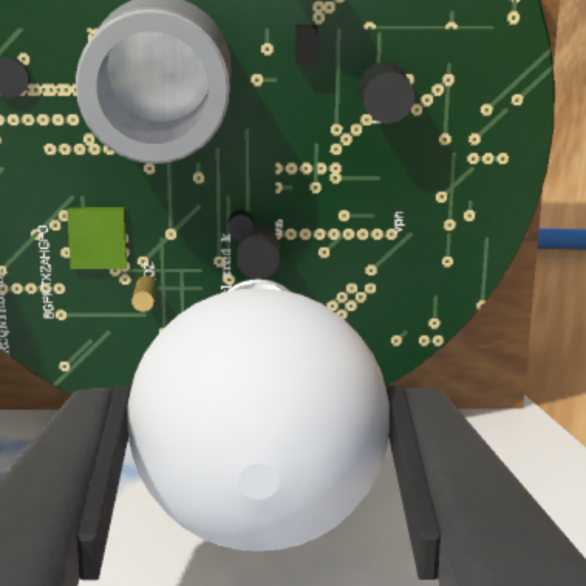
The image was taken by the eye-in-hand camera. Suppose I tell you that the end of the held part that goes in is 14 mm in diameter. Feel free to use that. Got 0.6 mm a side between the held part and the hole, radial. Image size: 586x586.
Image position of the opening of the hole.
(152, 88)
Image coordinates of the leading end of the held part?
(258, 321)
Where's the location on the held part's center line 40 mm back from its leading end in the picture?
(258, 447)
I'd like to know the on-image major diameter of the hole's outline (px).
114 px
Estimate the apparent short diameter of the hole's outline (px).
109 px
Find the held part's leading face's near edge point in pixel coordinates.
(265, 278)
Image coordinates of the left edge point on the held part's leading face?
(212, 316)
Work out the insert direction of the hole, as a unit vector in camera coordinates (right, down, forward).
[0.00, -0.40, 0.92]
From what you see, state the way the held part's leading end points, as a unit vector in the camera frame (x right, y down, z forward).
[0.00, -0.40, 0.92]
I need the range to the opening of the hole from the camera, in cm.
17.7 cm
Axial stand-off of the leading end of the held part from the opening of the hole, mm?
Hard to tell when looking along the axis: about 0 to 15 mm. A side view would settle it.
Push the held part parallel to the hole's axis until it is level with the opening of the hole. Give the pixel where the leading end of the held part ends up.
(258, 319)
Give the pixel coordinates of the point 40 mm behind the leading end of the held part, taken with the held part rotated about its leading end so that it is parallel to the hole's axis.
(258, 447)
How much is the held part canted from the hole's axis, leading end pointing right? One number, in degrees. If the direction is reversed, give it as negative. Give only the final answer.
0
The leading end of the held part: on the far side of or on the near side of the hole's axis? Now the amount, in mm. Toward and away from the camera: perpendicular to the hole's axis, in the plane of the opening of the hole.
far side, 31.2 mm
